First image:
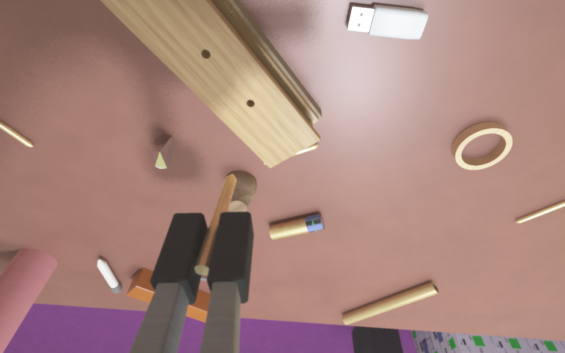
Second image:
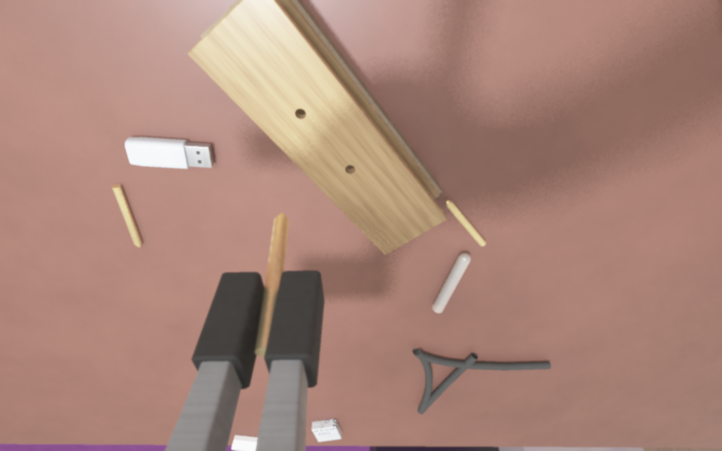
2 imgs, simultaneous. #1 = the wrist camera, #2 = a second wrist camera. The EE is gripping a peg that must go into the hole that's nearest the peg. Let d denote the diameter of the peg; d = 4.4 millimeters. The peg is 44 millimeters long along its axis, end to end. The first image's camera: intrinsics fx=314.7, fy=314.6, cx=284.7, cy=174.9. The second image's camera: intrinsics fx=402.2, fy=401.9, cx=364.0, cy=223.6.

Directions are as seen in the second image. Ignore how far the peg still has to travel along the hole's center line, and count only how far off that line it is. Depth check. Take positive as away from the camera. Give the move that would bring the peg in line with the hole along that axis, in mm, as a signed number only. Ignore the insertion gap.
-5.0
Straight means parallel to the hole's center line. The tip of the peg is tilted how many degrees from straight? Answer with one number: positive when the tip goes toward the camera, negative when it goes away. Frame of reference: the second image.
+6°
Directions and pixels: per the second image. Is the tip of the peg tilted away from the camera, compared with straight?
No
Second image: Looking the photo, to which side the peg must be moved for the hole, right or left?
Left
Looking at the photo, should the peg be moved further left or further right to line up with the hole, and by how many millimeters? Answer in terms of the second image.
Further left, 1.2 mm
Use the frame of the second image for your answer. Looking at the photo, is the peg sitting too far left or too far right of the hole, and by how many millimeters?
Too far right, 1.2 mm
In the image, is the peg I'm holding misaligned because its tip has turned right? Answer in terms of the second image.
No
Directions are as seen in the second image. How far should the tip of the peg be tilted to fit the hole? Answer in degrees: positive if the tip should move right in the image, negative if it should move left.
+3°
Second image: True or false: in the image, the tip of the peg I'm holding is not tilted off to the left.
False
